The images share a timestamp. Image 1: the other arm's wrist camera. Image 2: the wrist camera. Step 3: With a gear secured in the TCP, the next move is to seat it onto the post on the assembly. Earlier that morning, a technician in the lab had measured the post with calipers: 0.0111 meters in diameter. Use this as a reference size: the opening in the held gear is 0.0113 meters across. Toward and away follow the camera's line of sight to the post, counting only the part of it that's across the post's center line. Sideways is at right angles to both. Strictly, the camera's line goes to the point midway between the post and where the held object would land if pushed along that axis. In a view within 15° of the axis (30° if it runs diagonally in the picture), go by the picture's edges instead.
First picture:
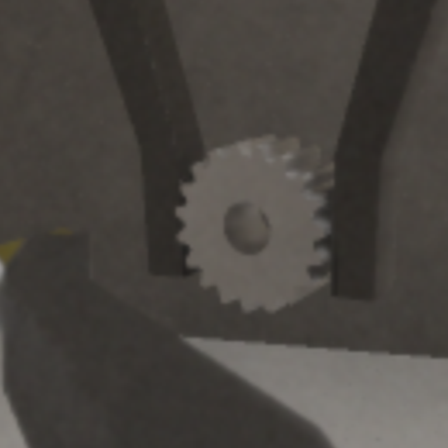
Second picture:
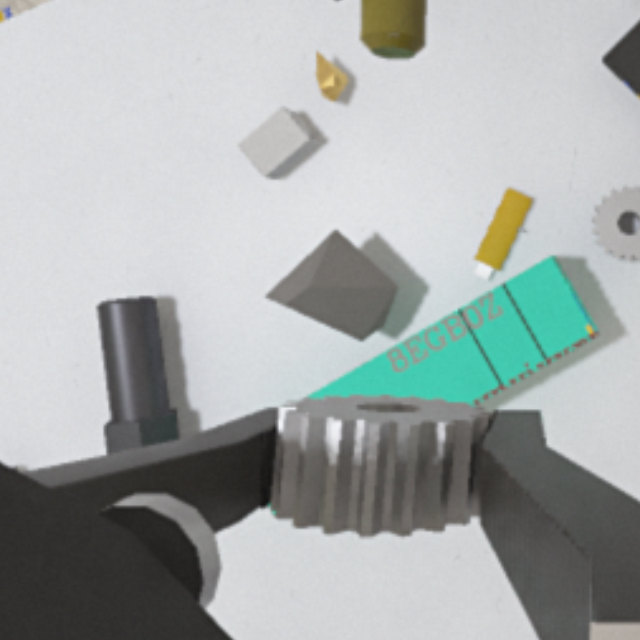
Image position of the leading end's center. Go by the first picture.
(246, 228)

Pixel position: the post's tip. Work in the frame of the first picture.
(71, 262)

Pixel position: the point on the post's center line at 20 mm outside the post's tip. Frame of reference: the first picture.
(139, 240)

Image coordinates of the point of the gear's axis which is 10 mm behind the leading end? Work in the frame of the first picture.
(268, 218)

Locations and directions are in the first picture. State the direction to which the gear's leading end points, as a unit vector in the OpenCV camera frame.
[-0.55, 0.05, -0.83]

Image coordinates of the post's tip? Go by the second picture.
(393, 53)

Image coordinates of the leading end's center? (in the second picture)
(389, 407)

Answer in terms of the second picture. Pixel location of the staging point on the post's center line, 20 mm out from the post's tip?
(390, 170)

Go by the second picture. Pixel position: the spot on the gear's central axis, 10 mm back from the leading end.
(384, 465)

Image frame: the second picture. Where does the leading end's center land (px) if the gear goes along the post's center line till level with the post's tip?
(396, 61)

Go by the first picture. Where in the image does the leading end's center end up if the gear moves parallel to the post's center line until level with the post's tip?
(74, 291)

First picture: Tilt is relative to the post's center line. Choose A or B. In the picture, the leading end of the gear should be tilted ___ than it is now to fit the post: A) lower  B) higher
B

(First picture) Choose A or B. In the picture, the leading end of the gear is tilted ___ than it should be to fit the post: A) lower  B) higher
A

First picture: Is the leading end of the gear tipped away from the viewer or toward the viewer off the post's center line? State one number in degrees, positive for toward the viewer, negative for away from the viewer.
-4

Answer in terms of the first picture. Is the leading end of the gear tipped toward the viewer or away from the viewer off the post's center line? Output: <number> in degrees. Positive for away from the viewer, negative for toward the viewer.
4
